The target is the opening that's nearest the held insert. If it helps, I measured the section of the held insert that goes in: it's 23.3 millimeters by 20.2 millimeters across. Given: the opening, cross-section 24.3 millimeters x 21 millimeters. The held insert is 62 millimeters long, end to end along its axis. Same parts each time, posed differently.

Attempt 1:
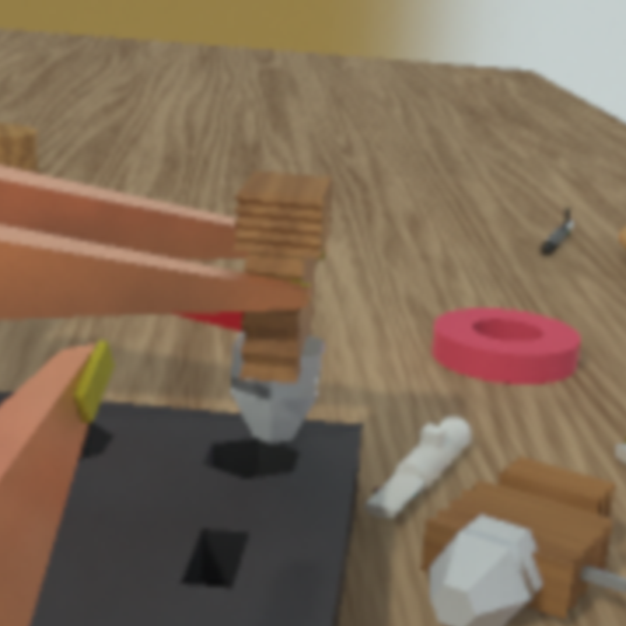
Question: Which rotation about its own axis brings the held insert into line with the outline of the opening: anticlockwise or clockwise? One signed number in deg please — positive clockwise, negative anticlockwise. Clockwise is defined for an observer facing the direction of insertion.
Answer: 0
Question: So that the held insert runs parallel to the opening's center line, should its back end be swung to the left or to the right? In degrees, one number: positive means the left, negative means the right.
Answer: 0
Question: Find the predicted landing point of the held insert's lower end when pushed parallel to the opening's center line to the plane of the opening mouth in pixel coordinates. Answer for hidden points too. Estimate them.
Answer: (274, 434)

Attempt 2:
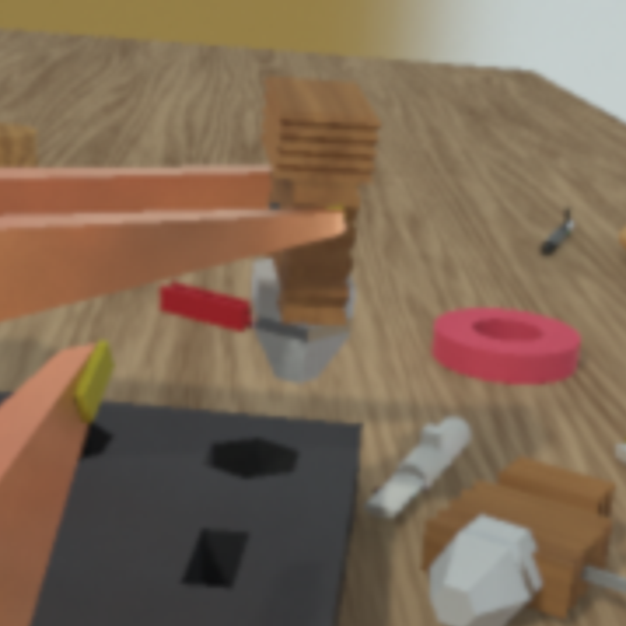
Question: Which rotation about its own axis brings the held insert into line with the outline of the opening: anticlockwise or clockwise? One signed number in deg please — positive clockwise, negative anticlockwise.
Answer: 14
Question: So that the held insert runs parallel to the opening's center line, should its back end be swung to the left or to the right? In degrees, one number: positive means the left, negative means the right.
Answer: 2
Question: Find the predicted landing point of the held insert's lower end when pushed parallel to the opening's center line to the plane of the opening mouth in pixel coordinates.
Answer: (288, 474)

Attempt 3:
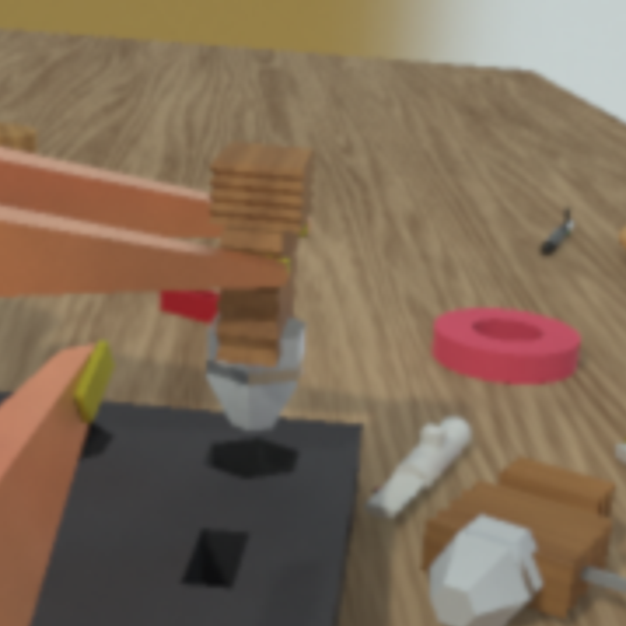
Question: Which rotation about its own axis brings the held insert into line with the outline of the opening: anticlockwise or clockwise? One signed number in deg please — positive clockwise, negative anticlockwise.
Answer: 0
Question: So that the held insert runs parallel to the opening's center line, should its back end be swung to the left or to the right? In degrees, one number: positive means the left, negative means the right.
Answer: 0
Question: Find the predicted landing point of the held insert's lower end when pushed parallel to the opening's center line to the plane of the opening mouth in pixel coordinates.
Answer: (252, 457)

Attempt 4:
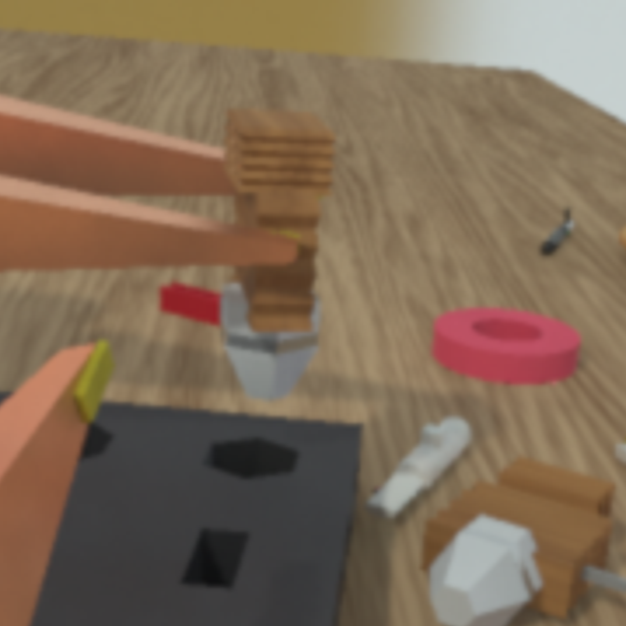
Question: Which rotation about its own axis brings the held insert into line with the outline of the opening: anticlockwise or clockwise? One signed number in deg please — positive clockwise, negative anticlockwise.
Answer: 16
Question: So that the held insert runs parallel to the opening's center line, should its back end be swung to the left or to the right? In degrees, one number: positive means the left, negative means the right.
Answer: 0
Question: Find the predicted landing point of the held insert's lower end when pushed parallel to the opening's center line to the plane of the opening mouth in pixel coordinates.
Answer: (262, 458)
